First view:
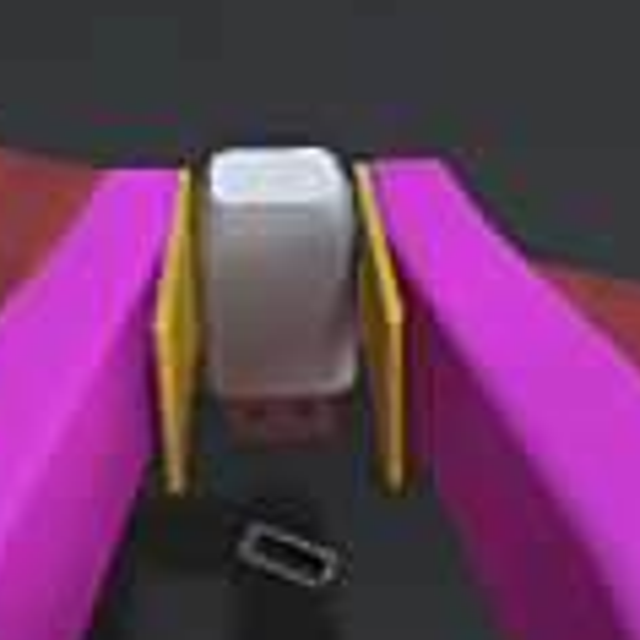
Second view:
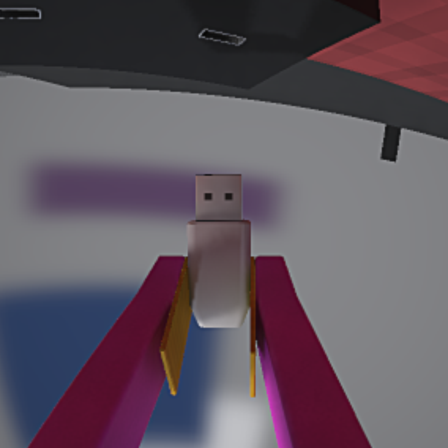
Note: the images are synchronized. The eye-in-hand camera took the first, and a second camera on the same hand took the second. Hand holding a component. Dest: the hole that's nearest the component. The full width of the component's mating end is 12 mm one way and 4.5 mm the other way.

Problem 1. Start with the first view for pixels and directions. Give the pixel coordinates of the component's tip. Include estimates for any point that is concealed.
(282, 424)
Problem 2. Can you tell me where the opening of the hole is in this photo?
(288, 555)
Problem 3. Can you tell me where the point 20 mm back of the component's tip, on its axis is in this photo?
(277, 315)
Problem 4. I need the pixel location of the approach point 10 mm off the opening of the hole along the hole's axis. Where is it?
(289, 523)
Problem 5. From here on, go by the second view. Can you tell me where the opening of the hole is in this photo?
(222, 37)
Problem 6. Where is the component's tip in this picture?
(219, 174)
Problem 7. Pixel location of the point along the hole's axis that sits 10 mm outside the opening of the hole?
(220, 67)
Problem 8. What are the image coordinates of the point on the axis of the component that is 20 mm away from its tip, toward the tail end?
(219, 250)
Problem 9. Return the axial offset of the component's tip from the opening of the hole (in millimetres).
41.3
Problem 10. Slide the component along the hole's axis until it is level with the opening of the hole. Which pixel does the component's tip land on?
(228, 31)
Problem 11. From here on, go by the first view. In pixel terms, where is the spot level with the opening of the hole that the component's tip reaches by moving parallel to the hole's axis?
(276, 580)
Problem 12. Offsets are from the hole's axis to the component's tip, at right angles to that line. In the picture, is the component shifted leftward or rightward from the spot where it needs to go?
It's shifted leftward.
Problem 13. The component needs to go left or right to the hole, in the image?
Right
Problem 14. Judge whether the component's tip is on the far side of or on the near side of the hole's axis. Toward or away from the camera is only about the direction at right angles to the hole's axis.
near side
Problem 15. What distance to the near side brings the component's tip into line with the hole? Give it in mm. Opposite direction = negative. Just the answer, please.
-4.2
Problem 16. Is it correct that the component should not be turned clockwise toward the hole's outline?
No
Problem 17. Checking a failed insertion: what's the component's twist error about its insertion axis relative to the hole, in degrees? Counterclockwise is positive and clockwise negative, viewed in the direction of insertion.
27°
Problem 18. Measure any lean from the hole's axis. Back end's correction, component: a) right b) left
a
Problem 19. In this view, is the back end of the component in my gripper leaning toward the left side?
Yes
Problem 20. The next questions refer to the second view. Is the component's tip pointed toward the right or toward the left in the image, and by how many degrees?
Toward the left, 3°
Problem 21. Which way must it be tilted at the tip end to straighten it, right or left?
right
